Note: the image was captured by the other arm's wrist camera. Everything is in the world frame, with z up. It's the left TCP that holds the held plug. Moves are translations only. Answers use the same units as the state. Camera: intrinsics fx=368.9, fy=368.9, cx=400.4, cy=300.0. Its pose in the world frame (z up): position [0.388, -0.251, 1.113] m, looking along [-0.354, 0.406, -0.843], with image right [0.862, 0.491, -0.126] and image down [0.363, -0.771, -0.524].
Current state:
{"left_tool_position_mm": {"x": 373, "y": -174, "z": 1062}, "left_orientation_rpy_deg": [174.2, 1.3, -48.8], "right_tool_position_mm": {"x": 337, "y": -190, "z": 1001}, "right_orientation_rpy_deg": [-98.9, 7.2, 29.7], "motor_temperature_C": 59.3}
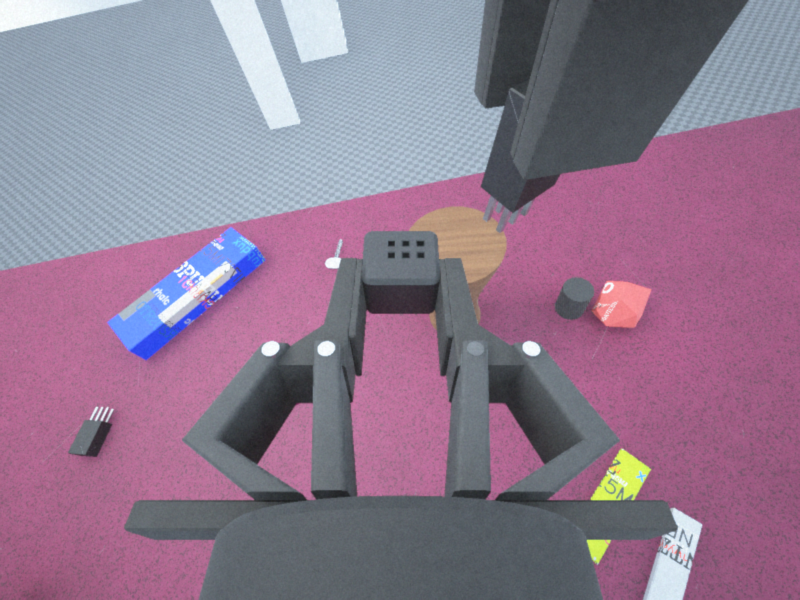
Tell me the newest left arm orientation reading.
[174.2, 1.3, -48.8]

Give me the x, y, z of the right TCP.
{"x": 337, "y": -190, "z": 1001}

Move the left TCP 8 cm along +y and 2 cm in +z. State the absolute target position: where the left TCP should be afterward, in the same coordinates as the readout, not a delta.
{"x": 373, "y": -94, "z": 1082}
